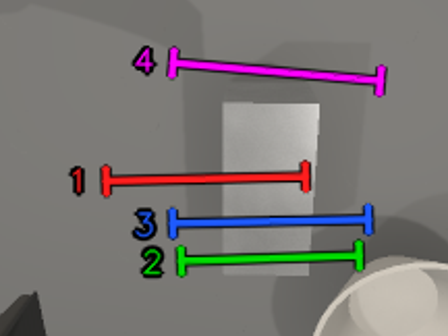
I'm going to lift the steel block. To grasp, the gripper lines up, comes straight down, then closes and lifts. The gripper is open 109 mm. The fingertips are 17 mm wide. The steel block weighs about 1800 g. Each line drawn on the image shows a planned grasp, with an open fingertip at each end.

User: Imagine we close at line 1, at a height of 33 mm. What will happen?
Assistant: A finger hits the steel block on the way in.
